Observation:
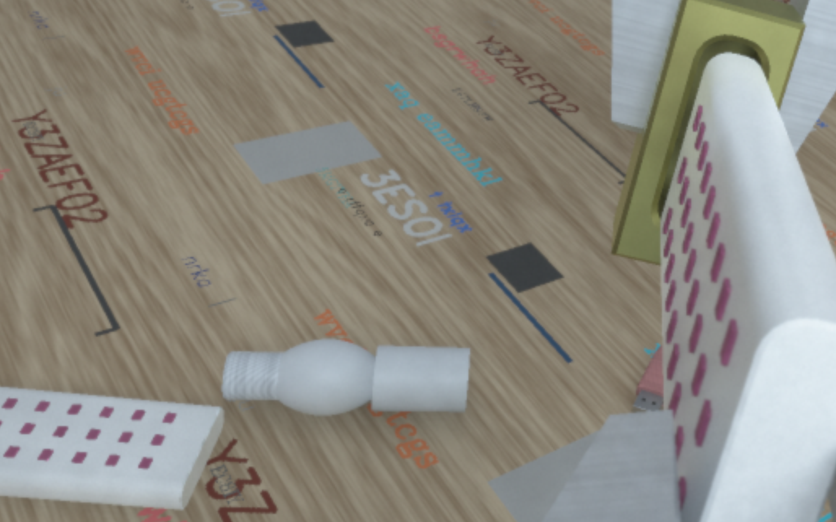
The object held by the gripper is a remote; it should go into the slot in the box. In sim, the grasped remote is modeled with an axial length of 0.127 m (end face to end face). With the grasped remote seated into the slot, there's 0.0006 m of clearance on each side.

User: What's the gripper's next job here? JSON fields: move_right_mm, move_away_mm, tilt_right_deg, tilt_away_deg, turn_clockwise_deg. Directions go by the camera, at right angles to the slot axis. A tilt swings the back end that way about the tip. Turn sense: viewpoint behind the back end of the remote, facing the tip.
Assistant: {"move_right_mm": 0.0, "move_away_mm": -0.1, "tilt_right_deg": 0, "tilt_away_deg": 0, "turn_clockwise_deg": 0}
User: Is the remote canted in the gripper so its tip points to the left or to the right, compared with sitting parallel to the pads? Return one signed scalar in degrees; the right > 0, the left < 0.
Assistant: 0
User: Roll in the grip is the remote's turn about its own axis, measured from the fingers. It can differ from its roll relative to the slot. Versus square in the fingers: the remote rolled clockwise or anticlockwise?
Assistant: Clockwise
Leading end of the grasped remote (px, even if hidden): (711, 152)
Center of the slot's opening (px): (709, 142)
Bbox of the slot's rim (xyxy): [658, 41, 762, 236]
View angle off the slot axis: 18 degrees
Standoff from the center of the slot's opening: 7.6 mm
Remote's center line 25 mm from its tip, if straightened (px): (717, 191)
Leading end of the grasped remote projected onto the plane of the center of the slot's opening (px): (709, 142)
